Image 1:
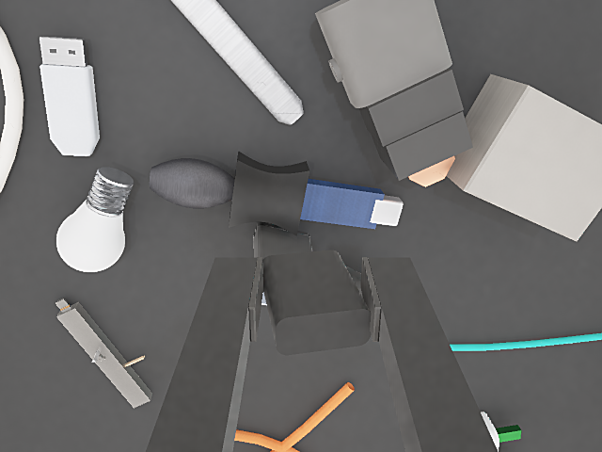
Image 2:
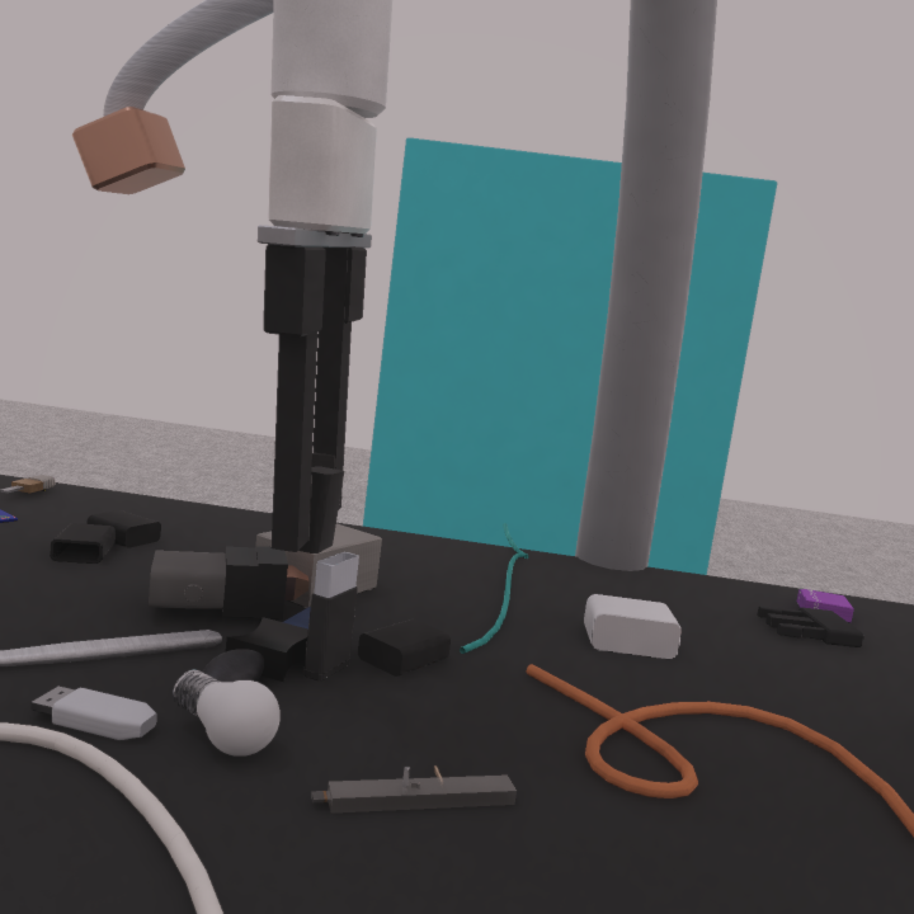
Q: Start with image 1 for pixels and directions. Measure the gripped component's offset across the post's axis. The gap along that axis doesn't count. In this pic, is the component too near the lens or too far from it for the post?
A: Too near
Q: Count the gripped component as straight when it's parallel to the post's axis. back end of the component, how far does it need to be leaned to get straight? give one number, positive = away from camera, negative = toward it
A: -2°
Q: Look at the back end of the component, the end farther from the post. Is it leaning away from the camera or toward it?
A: Away
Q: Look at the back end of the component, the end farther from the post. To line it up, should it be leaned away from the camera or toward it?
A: Toward it
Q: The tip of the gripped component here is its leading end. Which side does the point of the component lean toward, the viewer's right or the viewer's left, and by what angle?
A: The viewer's left, 6°
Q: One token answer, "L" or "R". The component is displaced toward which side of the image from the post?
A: R
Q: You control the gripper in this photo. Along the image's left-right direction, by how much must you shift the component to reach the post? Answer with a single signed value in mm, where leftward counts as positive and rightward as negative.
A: +5.3 mm
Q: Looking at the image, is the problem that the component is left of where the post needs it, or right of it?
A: It's right of it.
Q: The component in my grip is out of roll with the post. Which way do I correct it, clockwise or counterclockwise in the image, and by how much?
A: Clockwise, by 17°.
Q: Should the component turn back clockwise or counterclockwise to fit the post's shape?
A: clockwise
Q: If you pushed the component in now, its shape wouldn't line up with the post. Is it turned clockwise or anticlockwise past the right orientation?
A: It's turned anticlockwise past it.
